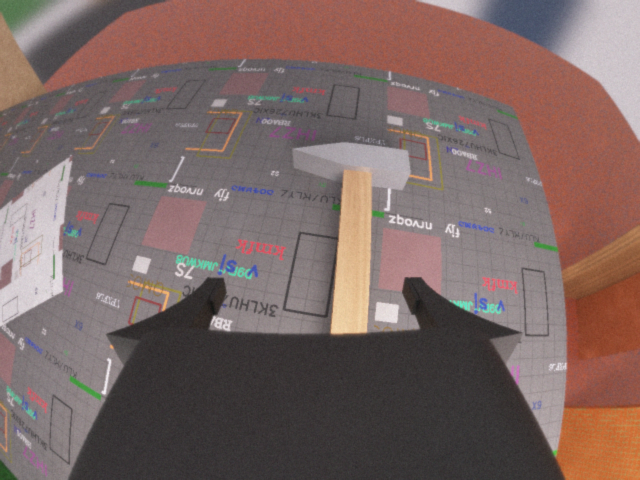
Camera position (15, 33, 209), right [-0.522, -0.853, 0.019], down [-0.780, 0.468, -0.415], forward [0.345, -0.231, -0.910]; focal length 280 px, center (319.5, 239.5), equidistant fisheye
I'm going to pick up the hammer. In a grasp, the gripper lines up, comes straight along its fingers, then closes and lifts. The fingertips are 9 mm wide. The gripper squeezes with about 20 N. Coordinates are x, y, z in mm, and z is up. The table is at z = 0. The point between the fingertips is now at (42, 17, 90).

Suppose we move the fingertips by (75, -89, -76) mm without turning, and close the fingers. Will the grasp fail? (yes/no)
no

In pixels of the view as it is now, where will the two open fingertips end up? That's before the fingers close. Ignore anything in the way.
(311, 183) and (401, 185)

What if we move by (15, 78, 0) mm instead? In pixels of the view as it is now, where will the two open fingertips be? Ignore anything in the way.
(94, 326) and (233, 345)

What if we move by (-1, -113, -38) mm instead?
(400, 216) and (497, 218)
